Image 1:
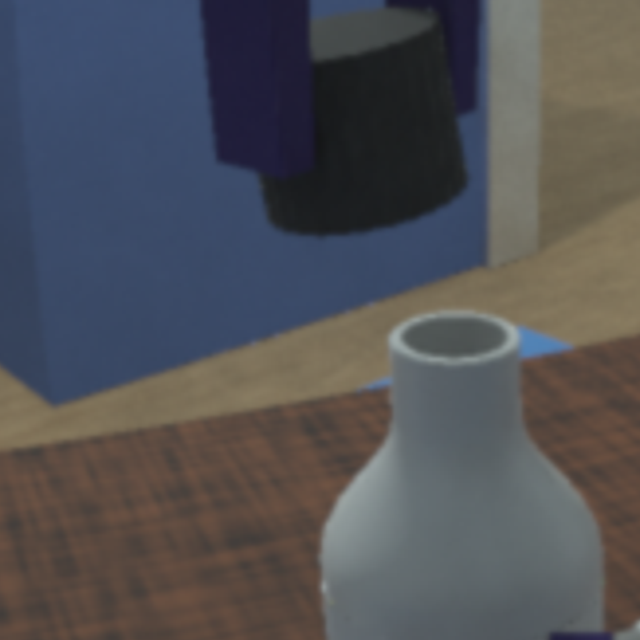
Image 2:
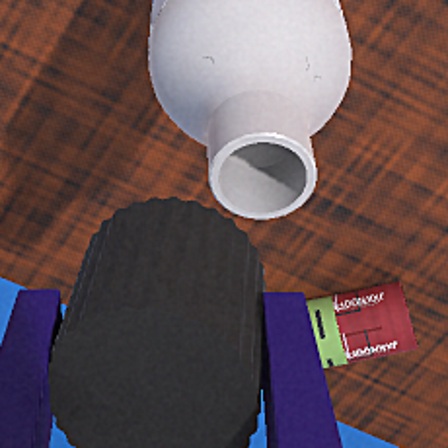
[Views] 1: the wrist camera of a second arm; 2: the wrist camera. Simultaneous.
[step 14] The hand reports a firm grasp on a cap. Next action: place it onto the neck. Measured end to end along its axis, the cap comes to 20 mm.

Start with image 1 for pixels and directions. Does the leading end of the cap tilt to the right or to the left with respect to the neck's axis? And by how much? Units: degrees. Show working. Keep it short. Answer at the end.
Leading end at (367, 197)
10 mm back along its center line: (351, 116)
If it were straight, that would be at (365, 114)
The difference has a component of 14.4 px to the left
At about 8.64 px/mm, that's 14.4 / 8.64 = 1.7 mm
Its back end leans asin(1.7 / 10) = 10° that way, so its leading end points to the right
=> right, 10 degrees

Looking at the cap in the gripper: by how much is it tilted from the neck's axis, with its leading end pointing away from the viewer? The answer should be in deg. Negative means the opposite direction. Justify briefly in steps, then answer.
If it were straight, the cap would be seen about 72° from end-on
It's seen about 72° from end-on
Its back end leans 72 - 72 = 0°
=> 0

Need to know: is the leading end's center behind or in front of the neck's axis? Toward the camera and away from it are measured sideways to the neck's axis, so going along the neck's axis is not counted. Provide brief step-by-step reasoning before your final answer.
Image 1: leading end at (367, 197), neck at (454, 336)
Image 2: leading end at (173, 276), neck at (262, 178)
Let g be the gap along the axis, d the offset away from image 1's camera, and s the offset to the right in image 1
s ≈ -10.2 mm
In image 1 it looks 16.3 mm out along the axis: 0.92 g + 0.4 d + 0.01 s = 16.3
In image 2 it looks -13.0 mm across the axis (right is positive): 0.86 d + 0.52 s = -13.0
Solving: g = 21.7 mm, d = -8.9 mm
=> in front

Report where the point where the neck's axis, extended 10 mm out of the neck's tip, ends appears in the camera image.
(453, 263)

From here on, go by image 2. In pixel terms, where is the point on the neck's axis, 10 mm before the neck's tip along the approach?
(267, 225)

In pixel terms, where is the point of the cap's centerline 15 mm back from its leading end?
(157, 365)

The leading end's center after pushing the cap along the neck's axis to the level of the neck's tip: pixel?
(176, 165)

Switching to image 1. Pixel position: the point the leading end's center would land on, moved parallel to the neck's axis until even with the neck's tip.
(374, 367)
